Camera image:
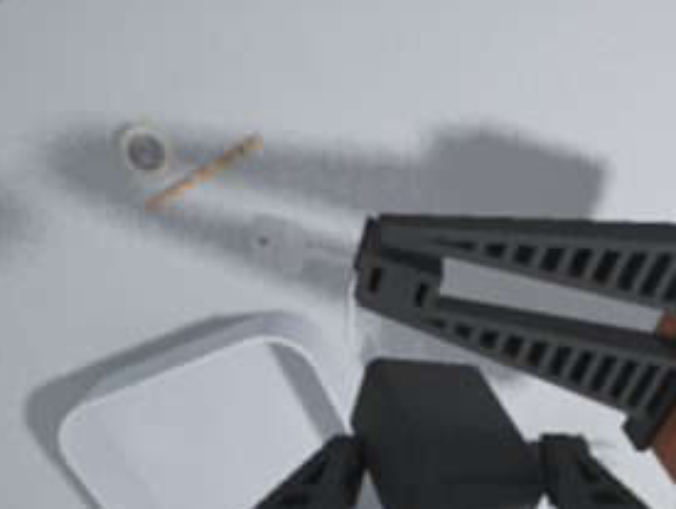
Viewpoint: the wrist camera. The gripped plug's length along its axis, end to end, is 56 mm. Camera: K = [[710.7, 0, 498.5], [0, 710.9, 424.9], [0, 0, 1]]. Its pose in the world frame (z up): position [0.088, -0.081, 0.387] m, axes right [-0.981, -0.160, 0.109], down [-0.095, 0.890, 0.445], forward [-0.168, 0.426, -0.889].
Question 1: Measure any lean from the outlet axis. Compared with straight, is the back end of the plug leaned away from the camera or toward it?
Away from the camera

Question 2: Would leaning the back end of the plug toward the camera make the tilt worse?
No
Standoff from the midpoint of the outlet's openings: 29.3 mm

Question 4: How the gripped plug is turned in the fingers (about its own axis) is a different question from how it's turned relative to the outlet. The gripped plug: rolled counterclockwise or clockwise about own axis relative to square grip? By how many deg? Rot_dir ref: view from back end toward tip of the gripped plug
19° clockwise

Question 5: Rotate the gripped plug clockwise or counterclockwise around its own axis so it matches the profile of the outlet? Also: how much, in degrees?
1° clockwise

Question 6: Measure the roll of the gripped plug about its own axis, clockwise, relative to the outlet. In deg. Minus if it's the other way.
-1

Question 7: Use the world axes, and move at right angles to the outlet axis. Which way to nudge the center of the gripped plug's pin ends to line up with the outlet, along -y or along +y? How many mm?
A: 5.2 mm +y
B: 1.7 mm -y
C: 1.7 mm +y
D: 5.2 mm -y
B

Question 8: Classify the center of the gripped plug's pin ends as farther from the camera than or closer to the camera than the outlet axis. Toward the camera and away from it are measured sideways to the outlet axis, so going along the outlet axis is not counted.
Farther

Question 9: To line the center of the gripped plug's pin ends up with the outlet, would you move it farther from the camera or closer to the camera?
Closer
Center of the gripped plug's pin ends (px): (390, 349)
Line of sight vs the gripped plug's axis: 38°
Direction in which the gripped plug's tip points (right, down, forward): [-0.39, -0.62, 0.68]

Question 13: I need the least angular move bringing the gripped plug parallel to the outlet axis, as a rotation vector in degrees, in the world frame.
[2, 19, -3]
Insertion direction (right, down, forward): [-0.08, -0.59, 0.80]

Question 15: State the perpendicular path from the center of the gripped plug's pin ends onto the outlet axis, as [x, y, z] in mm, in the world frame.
[-0.6, -1.7, 0.3]
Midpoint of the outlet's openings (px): (397, 288)
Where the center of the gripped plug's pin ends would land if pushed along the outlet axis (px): (394, 293)
